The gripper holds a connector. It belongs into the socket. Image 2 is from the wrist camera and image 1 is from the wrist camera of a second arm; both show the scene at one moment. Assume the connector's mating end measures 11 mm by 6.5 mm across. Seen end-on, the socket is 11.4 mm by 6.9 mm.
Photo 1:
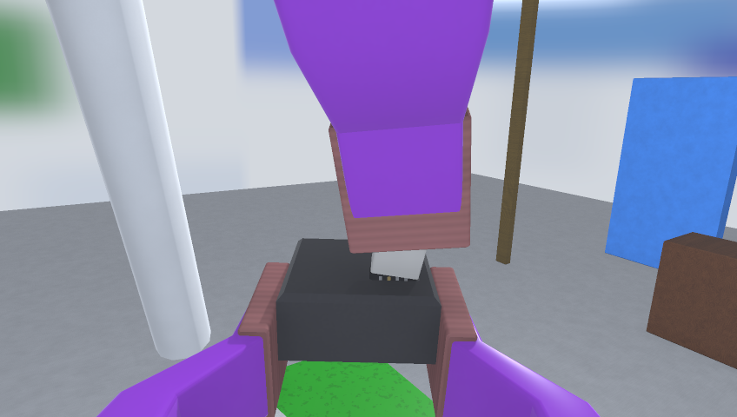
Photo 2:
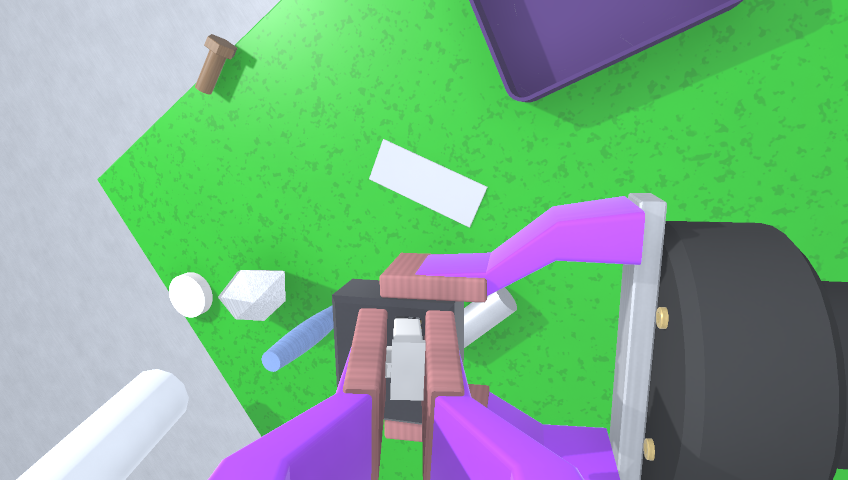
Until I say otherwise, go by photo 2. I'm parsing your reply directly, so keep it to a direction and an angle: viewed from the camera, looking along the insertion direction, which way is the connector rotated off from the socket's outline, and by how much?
clockwise 2.2°

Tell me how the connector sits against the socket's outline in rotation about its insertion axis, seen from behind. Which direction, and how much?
Clockwise, 2.2 degrees

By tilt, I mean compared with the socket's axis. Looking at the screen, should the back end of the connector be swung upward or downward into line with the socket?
downward

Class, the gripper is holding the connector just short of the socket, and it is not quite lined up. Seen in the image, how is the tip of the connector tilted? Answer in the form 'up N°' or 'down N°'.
down 6.5°

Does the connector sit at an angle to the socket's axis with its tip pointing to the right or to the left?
Left

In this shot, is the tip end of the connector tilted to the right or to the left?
It's tilted to the left.

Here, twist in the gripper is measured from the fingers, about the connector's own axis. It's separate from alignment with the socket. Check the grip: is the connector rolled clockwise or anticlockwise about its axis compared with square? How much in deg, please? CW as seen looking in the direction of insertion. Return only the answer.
0.0°

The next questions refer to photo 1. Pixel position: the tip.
(394, 267)

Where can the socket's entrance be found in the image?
(393, 273)

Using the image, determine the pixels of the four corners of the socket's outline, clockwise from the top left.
(369, 266), (416, 267), (419, 281), (369, 279)

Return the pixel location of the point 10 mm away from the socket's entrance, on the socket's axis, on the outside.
(396, 233)

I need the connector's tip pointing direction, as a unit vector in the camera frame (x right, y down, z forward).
[-0.14, 0.80, 0.58]

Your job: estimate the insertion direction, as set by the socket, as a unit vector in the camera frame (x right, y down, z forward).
[-0.03, 0.95, 0.32]

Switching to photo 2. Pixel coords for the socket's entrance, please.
(408, 337)

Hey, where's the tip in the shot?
(406, 339)

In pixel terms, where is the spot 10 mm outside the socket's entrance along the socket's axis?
(397, 354)

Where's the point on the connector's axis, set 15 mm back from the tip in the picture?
(407, 360)

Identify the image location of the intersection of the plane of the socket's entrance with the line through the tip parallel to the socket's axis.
(408, 337)

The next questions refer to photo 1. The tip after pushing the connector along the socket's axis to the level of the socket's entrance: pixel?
(394, 273)
